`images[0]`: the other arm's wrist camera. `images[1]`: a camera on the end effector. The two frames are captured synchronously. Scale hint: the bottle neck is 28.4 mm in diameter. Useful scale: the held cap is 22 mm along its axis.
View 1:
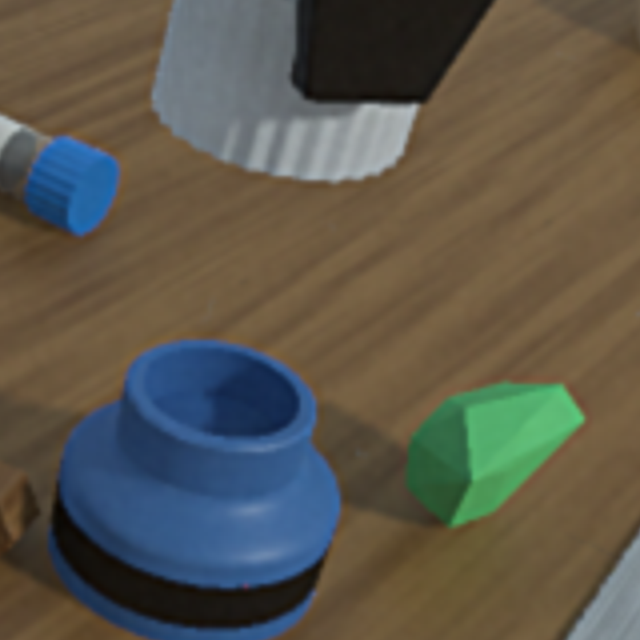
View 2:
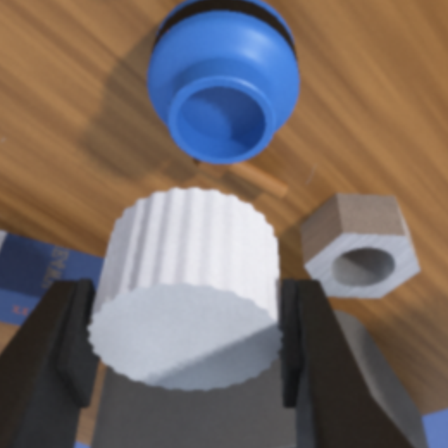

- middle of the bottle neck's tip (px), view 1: [221, 390]
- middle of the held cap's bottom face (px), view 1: [276, 119]
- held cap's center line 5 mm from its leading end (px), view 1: [286, 85]
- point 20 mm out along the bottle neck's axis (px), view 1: [249, 274]
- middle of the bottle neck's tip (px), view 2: [221, 124]
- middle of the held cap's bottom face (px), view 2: [194, 249]
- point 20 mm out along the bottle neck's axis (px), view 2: [218, 176]
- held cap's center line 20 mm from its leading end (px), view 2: [187, 333]
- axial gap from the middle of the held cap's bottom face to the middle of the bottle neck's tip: 41.8 mm
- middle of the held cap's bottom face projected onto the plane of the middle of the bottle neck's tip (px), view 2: [206, 124]
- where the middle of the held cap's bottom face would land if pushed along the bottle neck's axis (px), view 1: [214, 375]
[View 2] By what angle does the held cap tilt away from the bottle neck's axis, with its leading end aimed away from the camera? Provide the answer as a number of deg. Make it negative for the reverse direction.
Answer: 2
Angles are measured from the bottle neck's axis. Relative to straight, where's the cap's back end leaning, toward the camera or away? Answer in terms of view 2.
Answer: It's leaning toward the camera.
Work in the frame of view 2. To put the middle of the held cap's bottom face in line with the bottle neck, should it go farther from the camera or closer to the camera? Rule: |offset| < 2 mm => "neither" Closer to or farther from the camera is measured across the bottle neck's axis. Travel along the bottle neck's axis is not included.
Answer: neither
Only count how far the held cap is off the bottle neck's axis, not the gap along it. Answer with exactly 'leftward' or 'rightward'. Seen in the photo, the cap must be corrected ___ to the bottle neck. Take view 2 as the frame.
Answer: rightward
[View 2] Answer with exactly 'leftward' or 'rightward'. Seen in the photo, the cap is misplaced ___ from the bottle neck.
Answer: leftward
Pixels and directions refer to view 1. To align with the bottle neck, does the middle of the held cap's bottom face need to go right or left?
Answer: right
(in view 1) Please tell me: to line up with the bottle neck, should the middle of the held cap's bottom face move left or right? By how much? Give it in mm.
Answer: right, 1.6 mm
